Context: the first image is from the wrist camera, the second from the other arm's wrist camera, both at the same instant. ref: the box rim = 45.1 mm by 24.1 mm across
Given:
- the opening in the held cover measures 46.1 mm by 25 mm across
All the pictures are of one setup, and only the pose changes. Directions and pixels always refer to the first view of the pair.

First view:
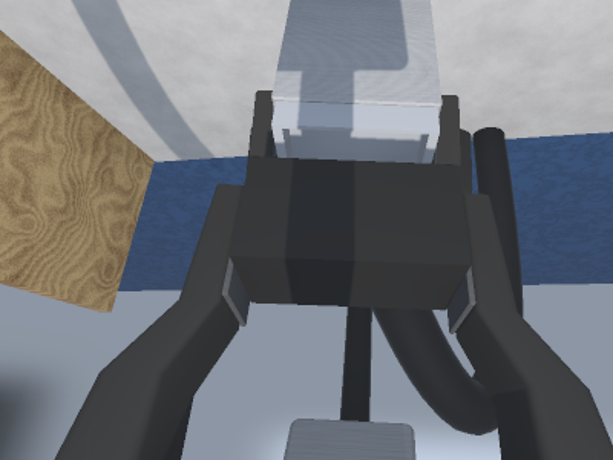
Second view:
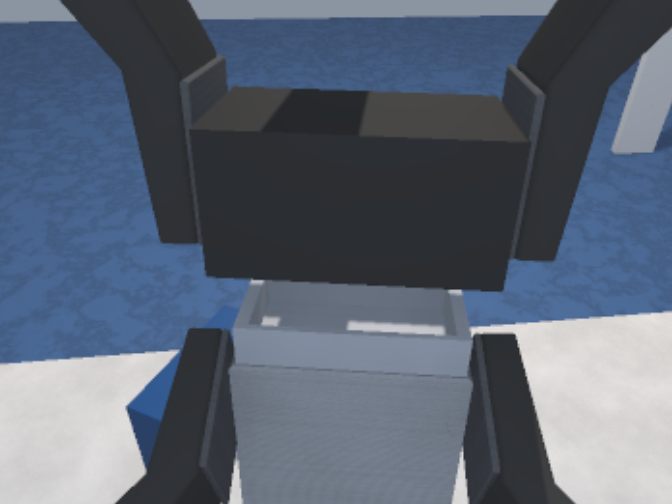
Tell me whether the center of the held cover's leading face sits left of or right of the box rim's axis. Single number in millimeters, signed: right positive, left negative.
0.0
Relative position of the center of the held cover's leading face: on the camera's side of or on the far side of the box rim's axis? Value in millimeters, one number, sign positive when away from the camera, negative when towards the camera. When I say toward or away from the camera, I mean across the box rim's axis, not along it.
0.0
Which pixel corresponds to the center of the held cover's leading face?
[353, 191]
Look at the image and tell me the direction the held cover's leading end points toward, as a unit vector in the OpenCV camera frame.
[0.03, -0.80, 0.60]
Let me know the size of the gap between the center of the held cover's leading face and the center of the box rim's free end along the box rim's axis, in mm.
12.5 mm

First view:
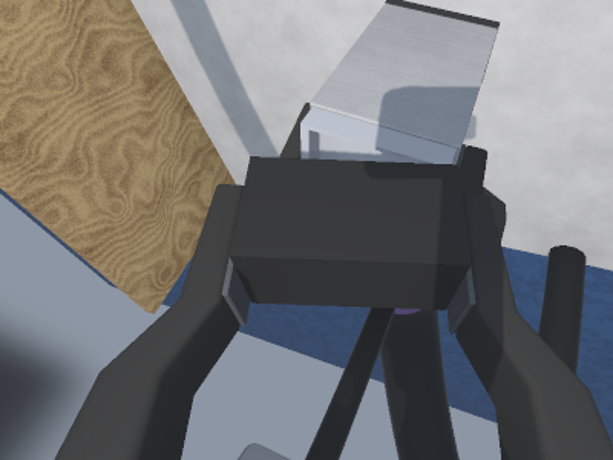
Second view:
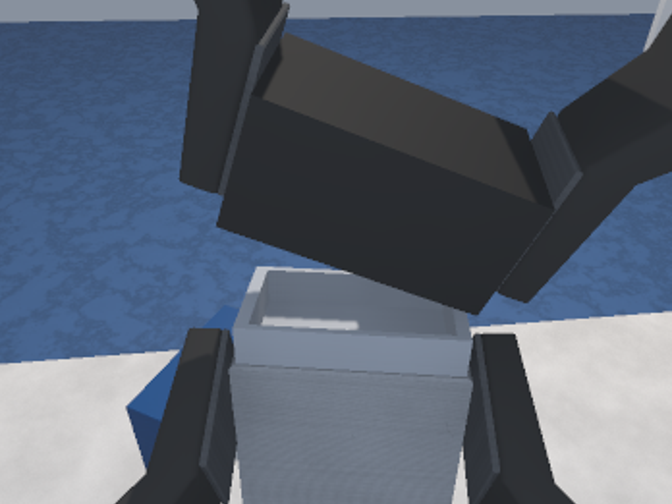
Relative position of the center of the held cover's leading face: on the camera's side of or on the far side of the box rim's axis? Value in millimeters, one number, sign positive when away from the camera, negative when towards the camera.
-5.9
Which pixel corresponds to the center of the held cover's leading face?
[353, 191]
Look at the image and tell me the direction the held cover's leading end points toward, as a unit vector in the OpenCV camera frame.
[0.03, -0.80, 0.60]
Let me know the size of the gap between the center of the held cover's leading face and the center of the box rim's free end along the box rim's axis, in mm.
13.6 mm

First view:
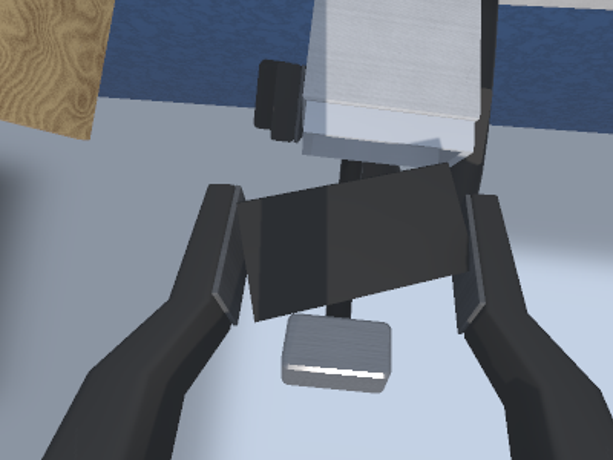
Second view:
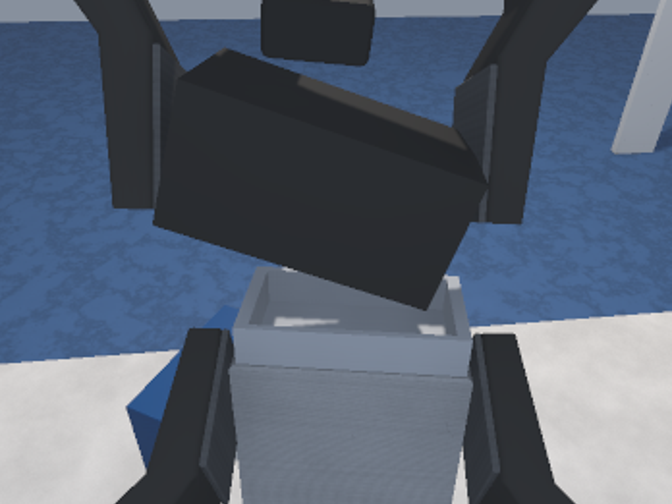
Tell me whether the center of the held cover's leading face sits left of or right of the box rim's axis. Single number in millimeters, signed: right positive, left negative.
-10.4
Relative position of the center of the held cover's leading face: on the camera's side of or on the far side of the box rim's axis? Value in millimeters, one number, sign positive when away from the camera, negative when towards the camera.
-5.1
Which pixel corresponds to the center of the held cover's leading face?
[340, 191]
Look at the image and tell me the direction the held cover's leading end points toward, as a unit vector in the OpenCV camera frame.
[-0.21, -0.95, 0.23]
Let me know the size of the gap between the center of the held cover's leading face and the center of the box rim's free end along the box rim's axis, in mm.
12.8 mm

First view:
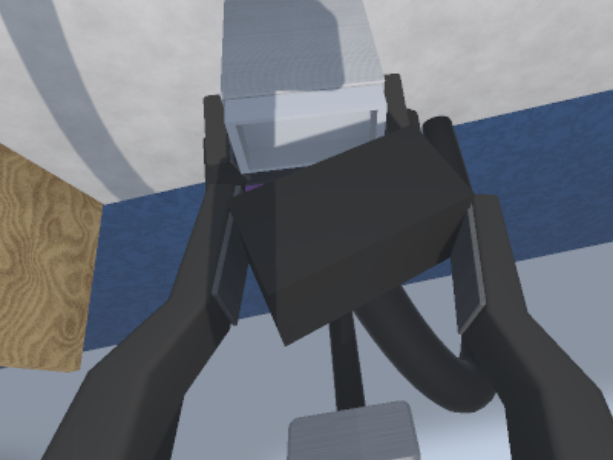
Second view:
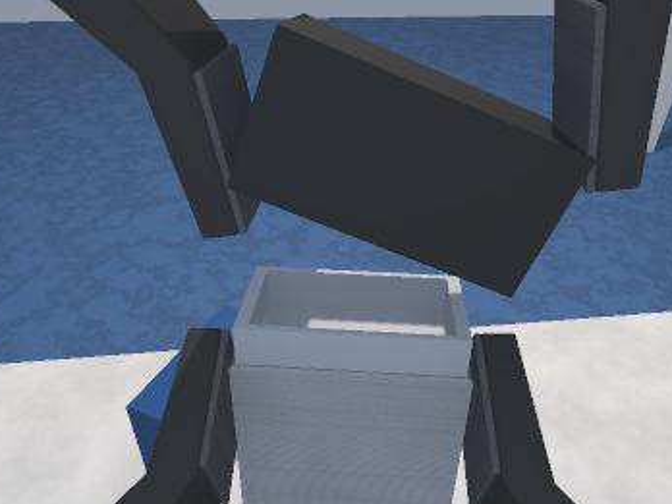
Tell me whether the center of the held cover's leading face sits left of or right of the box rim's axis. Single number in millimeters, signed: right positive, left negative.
+3.2
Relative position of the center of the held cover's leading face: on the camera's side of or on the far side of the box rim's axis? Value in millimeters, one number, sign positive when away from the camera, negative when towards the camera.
-0.4
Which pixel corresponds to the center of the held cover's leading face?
[328, 193]
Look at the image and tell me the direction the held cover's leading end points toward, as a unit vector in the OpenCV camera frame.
[-0.49, -0.66, 0.58]
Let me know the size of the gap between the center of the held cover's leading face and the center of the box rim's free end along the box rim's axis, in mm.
19.5 mm

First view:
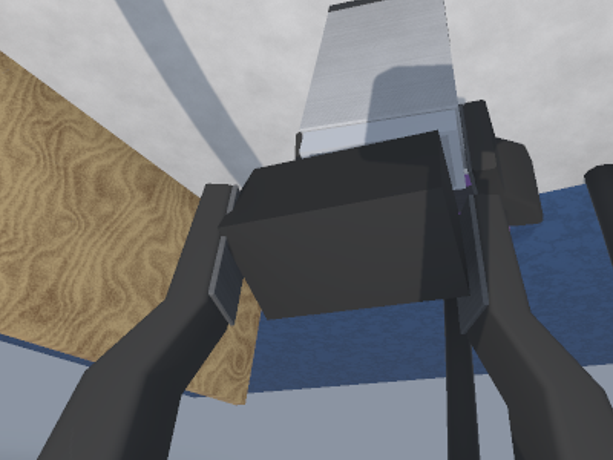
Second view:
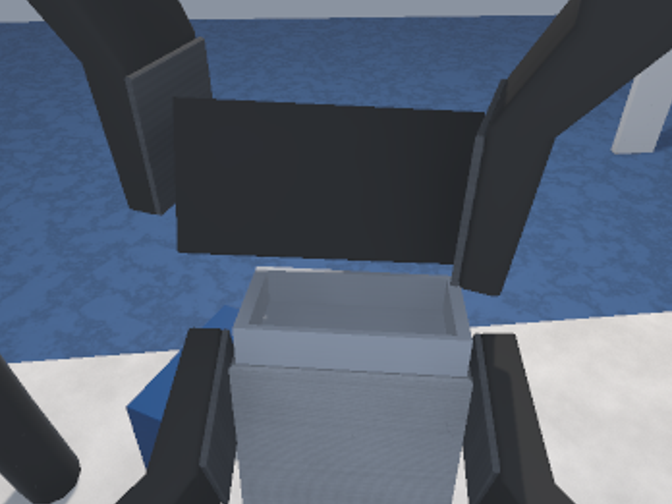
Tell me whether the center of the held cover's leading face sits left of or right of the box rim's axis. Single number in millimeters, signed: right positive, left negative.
-7.0
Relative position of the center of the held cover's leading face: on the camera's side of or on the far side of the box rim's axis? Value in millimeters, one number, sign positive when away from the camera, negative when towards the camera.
-1.2
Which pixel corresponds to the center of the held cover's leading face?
[358, 196]
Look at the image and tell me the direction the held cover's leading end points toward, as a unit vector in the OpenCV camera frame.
[0.12, -0.48, 0.87]
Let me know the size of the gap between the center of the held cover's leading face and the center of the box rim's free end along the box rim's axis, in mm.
11.4 mm

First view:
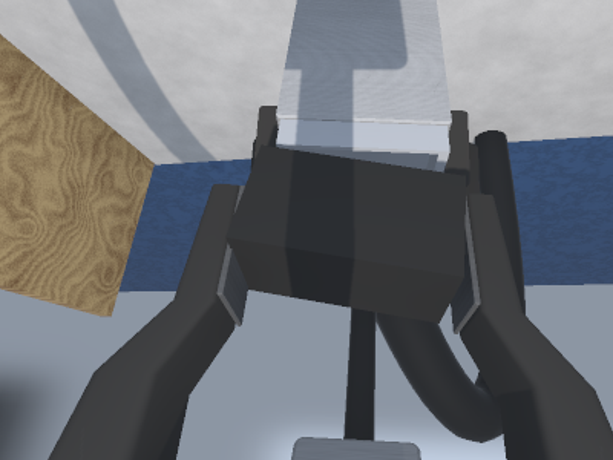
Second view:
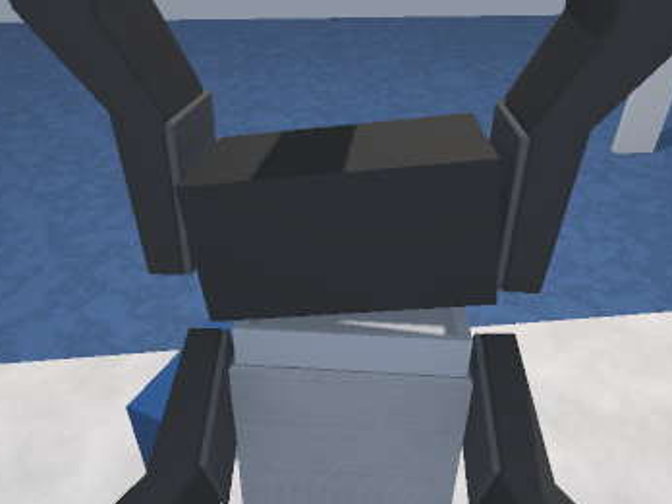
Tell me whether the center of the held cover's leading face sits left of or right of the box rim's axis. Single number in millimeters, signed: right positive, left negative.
-0.3
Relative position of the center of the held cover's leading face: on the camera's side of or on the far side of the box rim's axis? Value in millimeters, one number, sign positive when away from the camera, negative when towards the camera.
0.0
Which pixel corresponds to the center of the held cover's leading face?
[359, 192]
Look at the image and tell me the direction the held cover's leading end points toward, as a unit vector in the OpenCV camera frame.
[0.16, -0.77, 0.62]
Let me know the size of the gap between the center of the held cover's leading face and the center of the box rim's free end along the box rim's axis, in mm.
6.2 mm
